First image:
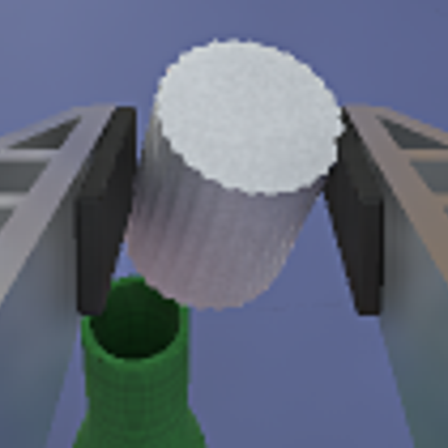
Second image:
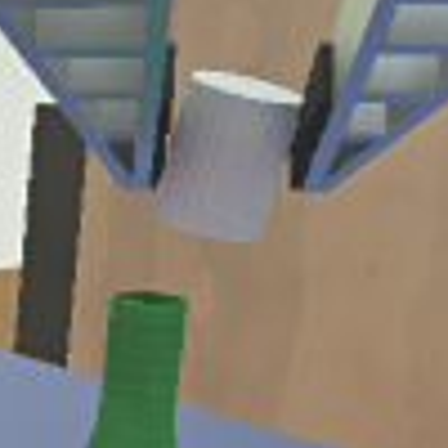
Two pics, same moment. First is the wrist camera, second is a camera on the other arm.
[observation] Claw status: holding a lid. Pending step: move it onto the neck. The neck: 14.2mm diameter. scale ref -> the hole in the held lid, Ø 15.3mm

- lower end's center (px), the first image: [205, 233]
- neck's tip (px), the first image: [135, 319]
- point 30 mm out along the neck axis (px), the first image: [131, 161]
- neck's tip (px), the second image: [149, 298]
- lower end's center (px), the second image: [205, 222]
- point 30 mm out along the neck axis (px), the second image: [168, 130]
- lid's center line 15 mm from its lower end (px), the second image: [231, 140]
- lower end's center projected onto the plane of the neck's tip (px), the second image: [195, 298]
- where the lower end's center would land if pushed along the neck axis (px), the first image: [202, 300]
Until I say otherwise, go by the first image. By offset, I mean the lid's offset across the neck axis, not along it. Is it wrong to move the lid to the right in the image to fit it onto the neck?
Yes
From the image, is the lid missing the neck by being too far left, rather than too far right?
No
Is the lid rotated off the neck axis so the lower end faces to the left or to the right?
left
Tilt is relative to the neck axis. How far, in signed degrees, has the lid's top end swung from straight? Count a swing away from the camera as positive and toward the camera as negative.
-7°
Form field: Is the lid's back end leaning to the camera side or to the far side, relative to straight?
The back end leans 7° to the camera side.
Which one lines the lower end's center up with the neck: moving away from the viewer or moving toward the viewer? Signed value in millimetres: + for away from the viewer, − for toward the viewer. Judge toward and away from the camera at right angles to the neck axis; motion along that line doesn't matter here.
-3
